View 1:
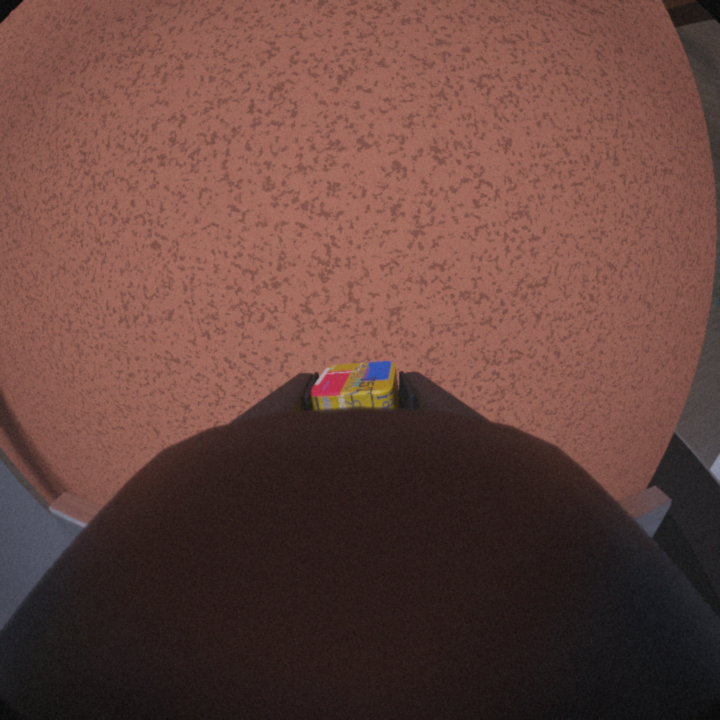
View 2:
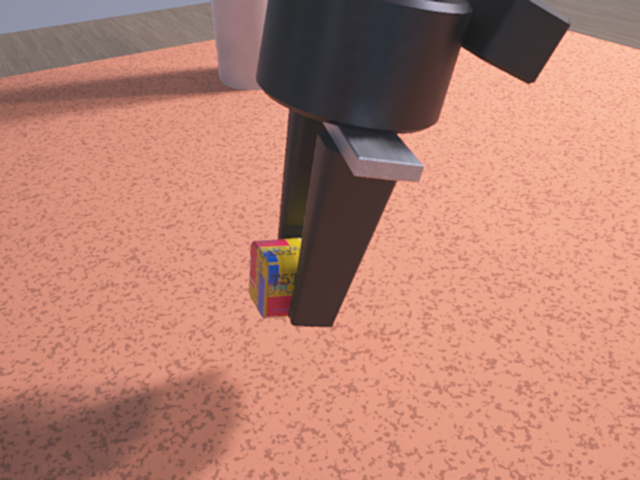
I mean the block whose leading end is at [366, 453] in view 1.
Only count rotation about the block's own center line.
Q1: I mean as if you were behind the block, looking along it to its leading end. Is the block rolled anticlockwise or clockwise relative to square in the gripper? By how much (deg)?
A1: clockwise, 10°
